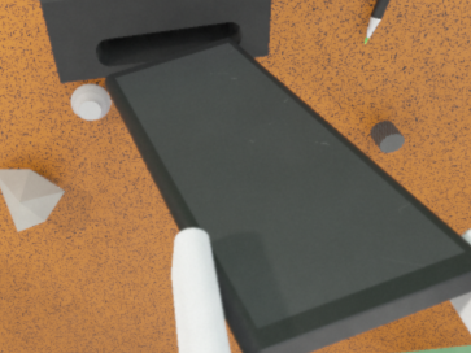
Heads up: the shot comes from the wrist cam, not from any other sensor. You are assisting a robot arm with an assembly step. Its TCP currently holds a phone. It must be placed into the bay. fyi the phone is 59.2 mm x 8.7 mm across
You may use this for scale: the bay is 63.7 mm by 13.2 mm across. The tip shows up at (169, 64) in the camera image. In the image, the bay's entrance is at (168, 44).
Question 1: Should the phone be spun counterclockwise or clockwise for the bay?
Clockwise

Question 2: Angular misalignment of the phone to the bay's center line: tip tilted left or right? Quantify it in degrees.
Left, 15°

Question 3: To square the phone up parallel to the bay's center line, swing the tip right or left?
Right

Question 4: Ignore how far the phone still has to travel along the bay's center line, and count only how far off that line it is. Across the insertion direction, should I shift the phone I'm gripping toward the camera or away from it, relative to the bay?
I should shift it toward the camera.

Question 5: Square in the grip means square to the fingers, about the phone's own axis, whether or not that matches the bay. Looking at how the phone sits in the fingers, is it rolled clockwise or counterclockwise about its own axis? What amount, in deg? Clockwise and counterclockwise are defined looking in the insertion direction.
Counterclockwise, 11°

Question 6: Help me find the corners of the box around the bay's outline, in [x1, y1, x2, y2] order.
[94, 20, 241, 68]

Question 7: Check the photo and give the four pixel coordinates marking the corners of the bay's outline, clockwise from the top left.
(94, 40), (241, 20), (241, 49), (99, 68)

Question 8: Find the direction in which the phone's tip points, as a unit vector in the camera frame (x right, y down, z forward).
[-0.26, -0.59, 0.77]

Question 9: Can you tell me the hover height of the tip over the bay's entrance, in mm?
7.6 mm

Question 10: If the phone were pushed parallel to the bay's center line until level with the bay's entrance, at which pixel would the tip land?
(168, 56)

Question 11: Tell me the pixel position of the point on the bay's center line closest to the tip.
(169, 52)
